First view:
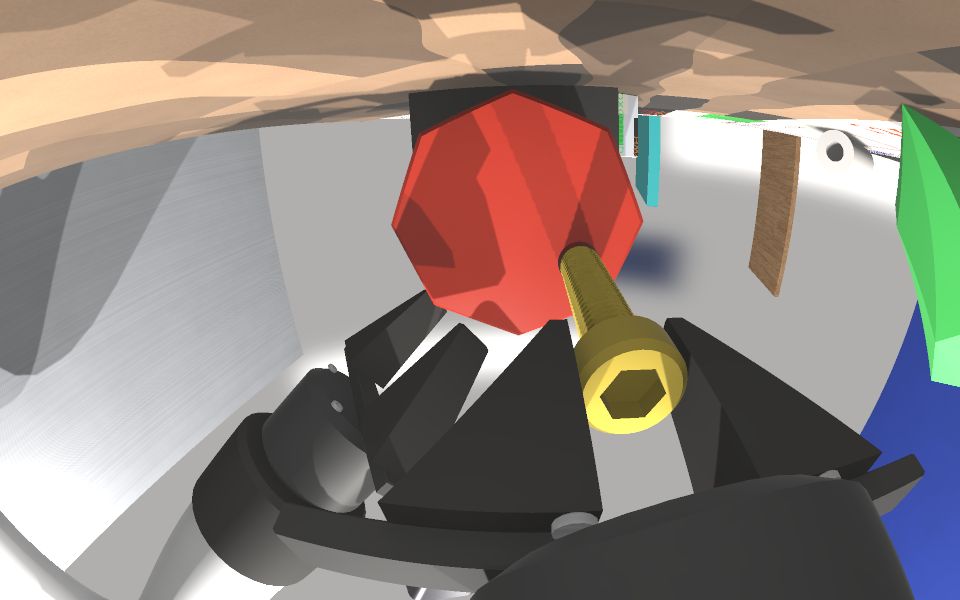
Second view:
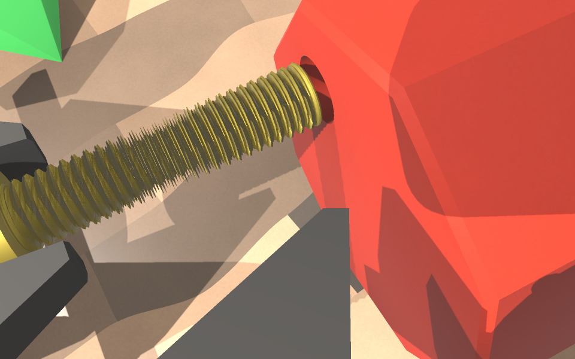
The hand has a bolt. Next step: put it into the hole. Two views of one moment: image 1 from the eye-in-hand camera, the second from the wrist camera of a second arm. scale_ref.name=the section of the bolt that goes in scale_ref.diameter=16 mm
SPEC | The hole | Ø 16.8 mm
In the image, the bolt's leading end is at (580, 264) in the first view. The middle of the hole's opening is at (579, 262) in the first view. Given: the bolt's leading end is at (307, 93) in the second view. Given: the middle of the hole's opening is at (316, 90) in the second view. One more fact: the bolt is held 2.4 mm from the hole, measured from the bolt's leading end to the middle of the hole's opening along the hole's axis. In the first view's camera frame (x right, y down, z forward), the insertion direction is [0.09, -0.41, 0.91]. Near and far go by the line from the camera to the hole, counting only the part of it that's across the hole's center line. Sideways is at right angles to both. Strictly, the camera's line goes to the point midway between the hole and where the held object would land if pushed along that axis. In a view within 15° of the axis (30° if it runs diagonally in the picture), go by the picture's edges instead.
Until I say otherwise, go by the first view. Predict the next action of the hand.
It's lined up and straight, so slide it straight in.
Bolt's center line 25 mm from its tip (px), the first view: (591, 290)
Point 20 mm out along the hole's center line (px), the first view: (587, 281)
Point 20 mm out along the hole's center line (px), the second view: (237, 124)
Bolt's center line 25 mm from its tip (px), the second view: (206, 137)
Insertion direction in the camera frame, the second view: [0.90, -0.41, 0.18]
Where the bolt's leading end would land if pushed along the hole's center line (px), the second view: (316, 89)
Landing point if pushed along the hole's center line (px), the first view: (579, 262)
